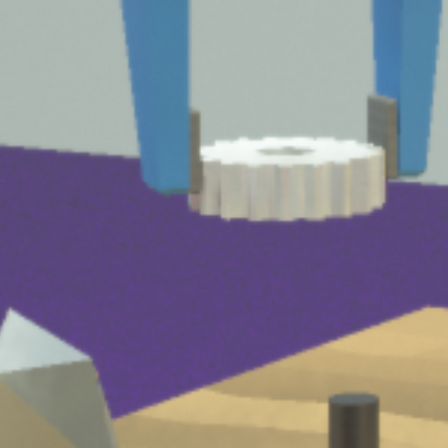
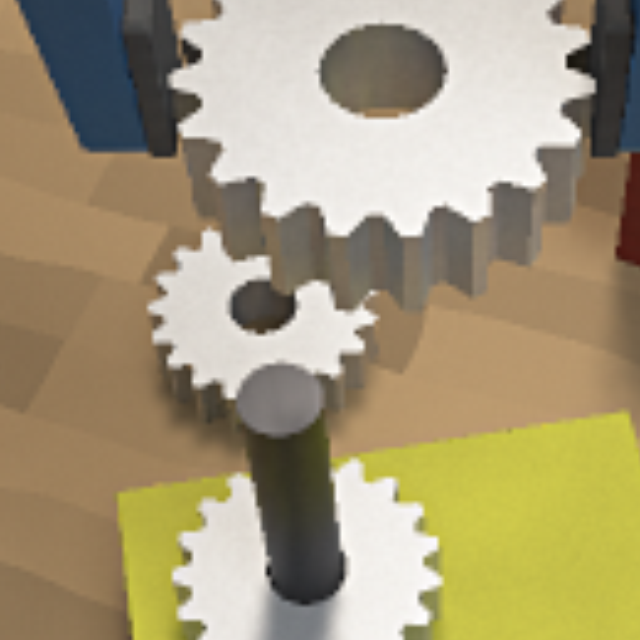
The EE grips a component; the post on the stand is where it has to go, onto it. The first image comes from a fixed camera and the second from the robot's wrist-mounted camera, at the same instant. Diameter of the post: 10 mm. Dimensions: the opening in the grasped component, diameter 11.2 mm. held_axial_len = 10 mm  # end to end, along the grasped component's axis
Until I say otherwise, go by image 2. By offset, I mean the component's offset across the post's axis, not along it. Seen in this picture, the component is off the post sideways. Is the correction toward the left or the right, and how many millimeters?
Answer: Toward the left, 13 mm
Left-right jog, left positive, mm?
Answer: 13 mm
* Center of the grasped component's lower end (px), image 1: [286, 204]
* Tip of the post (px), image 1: [353, 398]
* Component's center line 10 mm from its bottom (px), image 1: [285, 152]
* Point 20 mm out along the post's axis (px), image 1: [352, 298]
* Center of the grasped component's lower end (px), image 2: [386, 152]
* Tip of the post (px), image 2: [279, 398]
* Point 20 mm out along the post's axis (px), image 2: [262, 289]
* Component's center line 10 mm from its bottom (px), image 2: [382, 72]
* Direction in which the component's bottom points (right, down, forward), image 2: [0.00, 0.46, 0.89]
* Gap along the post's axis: 4.0 cm
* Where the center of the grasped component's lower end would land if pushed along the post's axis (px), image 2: [397, 394]
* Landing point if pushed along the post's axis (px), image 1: [289, 406]
